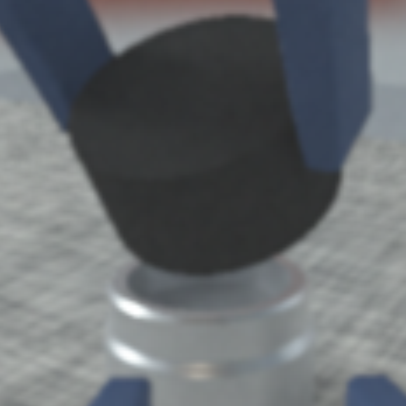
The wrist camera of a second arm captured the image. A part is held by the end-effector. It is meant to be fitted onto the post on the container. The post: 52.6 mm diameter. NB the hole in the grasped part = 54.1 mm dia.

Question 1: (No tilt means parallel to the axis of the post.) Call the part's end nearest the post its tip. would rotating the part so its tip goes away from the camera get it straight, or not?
no
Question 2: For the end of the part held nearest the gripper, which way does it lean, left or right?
left
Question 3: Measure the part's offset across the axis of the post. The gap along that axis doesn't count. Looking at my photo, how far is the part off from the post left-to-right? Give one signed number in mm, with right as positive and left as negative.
+5 mm
